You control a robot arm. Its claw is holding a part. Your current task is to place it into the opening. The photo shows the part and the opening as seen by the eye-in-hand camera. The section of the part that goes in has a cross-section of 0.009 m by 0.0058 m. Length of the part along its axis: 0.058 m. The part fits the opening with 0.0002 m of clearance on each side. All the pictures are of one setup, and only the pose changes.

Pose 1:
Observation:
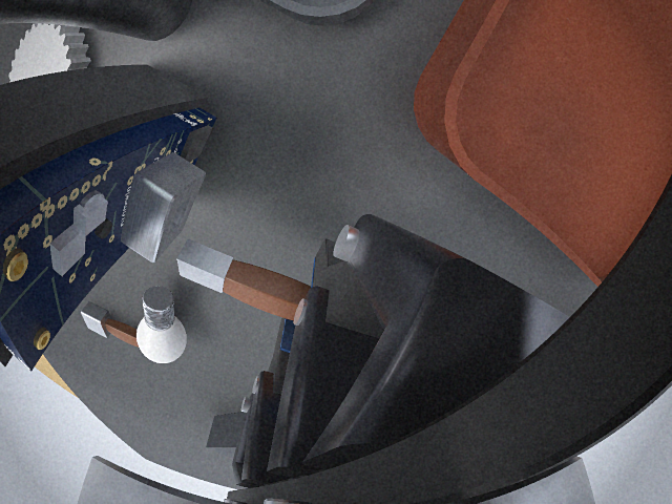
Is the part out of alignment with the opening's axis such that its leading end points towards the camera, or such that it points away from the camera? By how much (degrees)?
Away, 6 deg

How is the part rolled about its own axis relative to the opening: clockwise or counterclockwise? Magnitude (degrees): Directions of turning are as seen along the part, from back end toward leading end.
Counterclockwise, 22 deg

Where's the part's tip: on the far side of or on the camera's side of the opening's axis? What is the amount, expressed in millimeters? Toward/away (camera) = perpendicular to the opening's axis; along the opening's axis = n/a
Far side, 5 mm

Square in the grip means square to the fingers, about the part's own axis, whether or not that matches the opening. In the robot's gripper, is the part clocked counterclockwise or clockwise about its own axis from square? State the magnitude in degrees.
Counterclockwise, 22 deg
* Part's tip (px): (183, 257)
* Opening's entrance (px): (178, 217)
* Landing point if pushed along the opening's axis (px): (167, 247)
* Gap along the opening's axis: 5 mm

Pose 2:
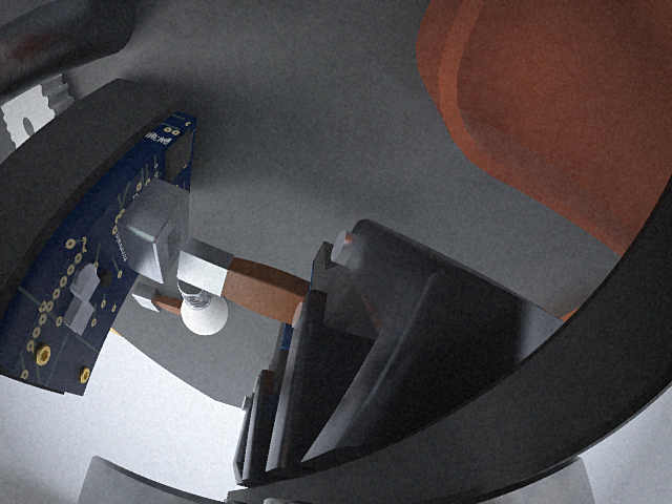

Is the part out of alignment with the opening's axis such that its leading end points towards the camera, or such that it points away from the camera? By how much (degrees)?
0 deg

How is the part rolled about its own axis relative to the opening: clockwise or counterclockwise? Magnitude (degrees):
Clockwise, 18 deg

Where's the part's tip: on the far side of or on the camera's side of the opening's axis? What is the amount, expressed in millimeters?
Far side, 2 mm

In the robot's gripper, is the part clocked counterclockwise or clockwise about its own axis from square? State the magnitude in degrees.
0 deg
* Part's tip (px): (183, 257)
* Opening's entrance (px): (174, 240)
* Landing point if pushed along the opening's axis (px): (172, 252)
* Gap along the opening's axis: 3 mm
